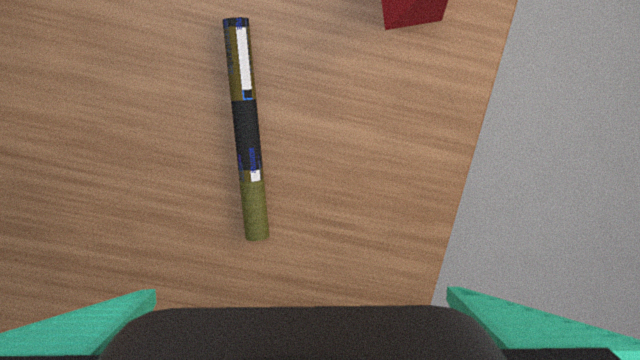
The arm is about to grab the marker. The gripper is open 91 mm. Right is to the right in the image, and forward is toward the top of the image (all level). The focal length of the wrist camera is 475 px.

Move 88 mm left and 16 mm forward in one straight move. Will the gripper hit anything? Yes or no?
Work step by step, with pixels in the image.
Path of the gripper's tip: (302, 294) to (10, 250)
Height above the table: 175 mm to 175 mm
Nothing is in the way.
Answer: No

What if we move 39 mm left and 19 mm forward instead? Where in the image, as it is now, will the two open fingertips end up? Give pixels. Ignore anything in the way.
(20, 237) and (324, 235)

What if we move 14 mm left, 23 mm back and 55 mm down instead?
(164, 288) and (374, 286)
